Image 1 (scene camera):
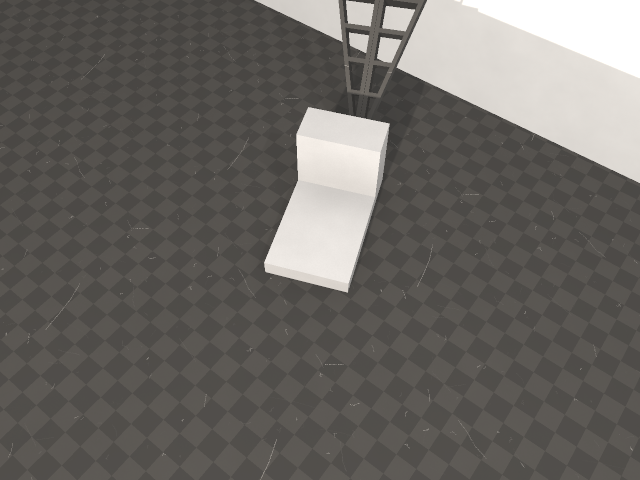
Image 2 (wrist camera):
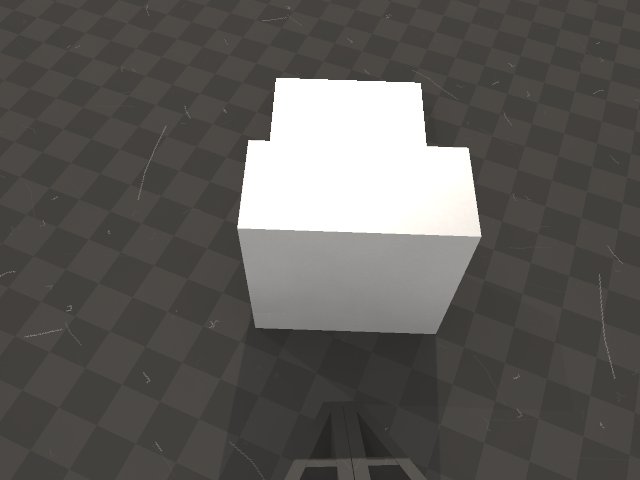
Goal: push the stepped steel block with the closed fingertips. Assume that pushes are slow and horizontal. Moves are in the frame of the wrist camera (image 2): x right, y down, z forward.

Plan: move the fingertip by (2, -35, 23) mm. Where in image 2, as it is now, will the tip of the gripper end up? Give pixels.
(345, 290)

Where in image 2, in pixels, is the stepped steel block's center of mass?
(349, 212)

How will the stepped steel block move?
It slides along with almost no turn.

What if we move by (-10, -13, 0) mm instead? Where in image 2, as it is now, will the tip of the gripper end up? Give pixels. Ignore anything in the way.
(303, 384)
